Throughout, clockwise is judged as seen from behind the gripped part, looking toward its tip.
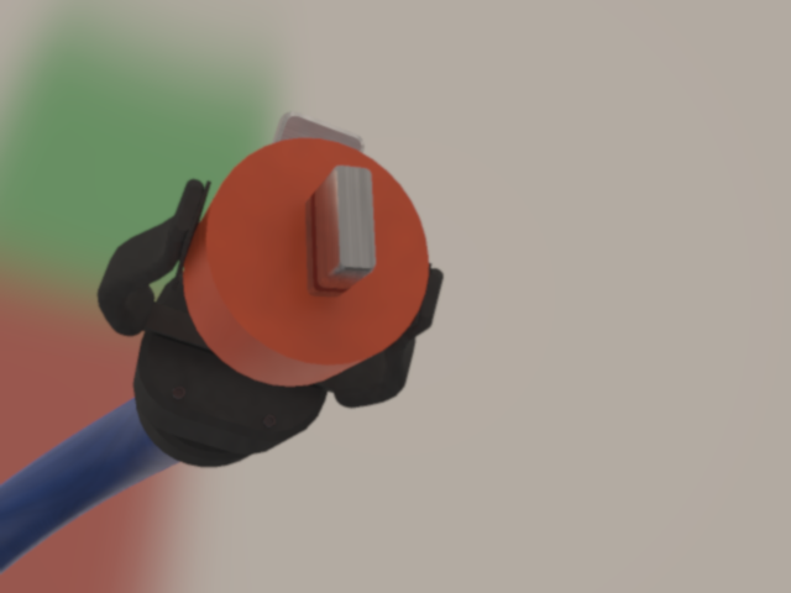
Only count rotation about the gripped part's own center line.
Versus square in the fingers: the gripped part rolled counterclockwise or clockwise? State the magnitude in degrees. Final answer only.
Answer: clockwise, 18°
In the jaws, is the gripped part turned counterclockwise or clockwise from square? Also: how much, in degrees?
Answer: clockwise, 18°
